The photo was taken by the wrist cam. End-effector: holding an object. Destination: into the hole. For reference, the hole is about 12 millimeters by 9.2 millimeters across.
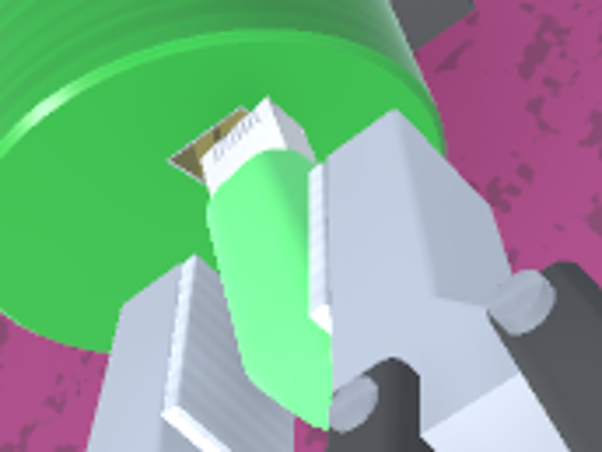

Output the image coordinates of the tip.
[251, 142]
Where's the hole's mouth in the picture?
[221, 145]
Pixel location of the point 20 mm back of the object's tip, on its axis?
[280, 227]
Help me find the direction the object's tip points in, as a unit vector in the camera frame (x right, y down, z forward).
[-0.19, -0.43, 0.88]
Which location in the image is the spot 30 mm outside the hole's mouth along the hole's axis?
[278, 338]
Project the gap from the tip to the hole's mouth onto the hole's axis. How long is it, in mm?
4 mm
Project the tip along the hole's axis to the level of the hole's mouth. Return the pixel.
[243, 118]
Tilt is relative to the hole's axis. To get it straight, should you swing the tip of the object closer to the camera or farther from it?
closer
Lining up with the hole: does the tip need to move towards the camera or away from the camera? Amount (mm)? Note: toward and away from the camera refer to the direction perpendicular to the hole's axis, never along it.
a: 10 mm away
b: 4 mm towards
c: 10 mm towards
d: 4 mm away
d
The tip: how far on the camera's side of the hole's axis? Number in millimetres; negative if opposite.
+4
